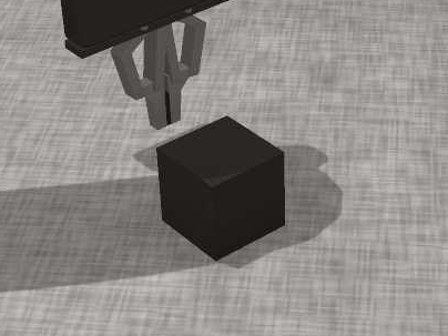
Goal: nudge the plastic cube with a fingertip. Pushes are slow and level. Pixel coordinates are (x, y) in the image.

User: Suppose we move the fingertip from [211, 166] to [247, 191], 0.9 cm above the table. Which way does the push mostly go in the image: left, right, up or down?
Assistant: right

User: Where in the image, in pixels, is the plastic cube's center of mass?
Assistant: [221, 187]

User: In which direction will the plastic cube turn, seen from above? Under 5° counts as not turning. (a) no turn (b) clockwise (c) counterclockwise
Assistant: b
